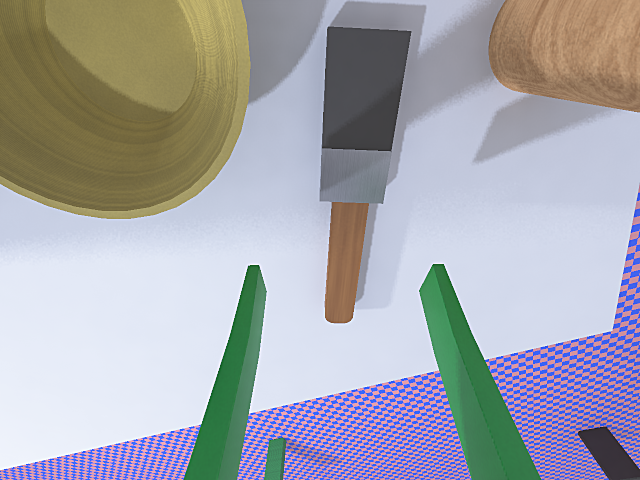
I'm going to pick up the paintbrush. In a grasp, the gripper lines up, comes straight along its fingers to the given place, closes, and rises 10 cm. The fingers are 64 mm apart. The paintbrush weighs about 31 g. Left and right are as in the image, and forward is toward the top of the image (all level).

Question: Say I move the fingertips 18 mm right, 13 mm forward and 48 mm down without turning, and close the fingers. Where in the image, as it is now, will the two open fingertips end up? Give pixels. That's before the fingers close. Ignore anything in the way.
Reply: (310, 200) and (436, 200)

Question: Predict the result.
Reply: It's held firmly, and lifts cleanly.

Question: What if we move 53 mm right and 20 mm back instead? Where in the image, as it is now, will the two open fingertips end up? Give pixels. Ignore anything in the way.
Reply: (391, 316) and (539, 315)

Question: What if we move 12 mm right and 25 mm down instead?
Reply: (296, 245) and (434, 244)

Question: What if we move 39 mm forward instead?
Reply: (251, 186) and (446, 185)
